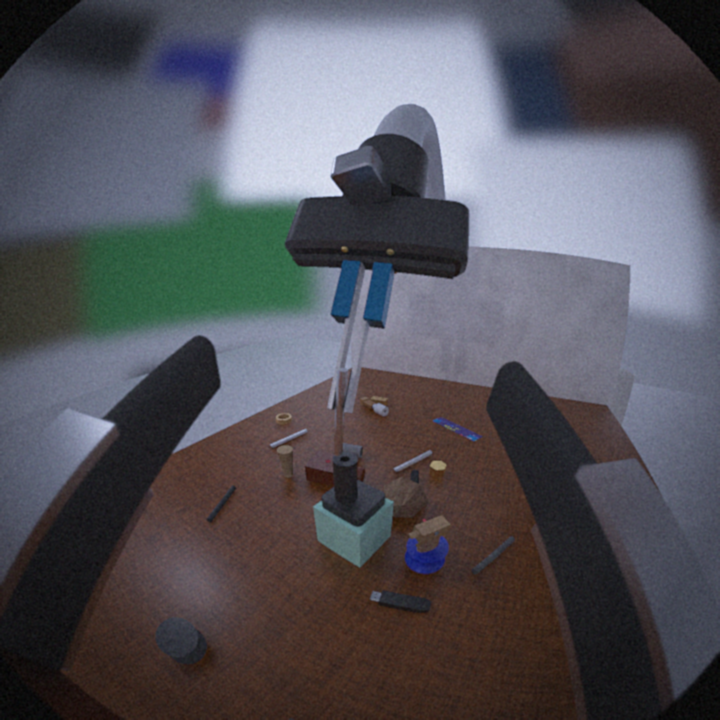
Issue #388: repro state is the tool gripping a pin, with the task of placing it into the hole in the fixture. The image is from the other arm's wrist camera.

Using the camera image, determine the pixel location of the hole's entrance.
[344, 458]

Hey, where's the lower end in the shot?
[337, 453]

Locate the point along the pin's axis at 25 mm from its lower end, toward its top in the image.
[339, 424]

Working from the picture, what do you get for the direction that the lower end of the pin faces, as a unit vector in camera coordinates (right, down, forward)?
[-0.08, 0.95, 0.31]

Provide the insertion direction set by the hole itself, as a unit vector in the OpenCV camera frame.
[0.00, 0.96, 0.28]

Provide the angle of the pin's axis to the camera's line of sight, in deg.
54

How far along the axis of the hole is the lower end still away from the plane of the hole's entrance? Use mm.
4.1 mm

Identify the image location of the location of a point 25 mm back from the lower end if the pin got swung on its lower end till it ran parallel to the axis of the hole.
[336, 424]

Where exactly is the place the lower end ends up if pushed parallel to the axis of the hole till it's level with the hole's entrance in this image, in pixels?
[338, 457]

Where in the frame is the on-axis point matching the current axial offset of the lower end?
[344, 454]

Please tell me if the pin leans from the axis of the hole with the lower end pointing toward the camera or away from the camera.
Away

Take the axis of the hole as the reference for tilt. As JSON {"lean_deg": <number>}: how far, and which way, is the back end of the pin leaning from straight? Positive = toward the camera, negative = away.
{"lean_deg": 3}

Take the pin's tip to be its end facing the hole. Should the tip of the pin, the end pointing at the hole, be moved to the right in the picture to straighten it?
Yes

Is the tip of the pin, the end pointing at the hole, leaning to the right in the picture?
No

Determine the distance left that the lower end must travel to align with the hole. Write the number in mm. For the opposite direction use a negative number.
-5.1

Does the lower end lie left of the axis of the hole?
Yes

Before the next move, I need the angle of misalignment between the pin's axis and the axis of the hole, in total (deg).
5
